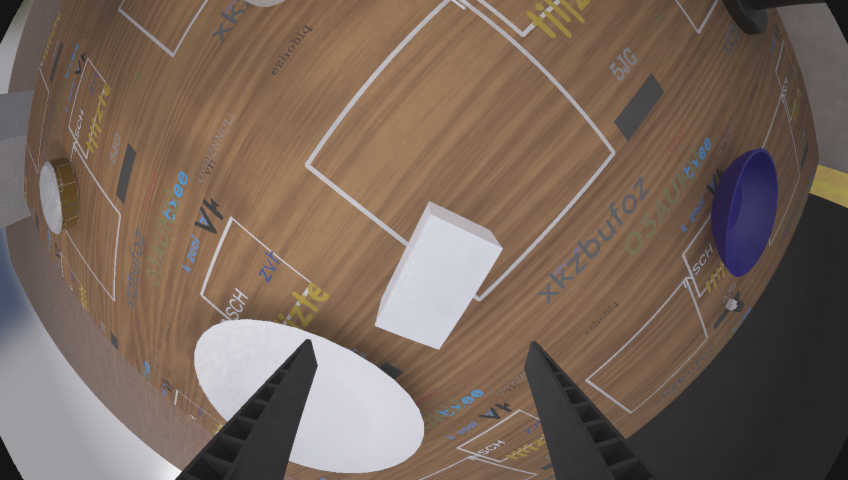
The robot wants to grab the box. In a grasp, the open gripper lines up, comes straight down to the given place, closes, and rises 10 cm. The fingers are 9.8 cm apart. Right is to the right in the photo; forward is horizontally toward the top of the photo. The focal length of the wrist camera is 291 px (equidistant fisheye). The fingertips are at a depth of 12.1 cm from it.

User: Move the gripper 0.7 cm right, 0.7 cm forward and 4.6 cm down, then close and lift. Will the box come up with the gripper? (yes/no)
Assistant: yes
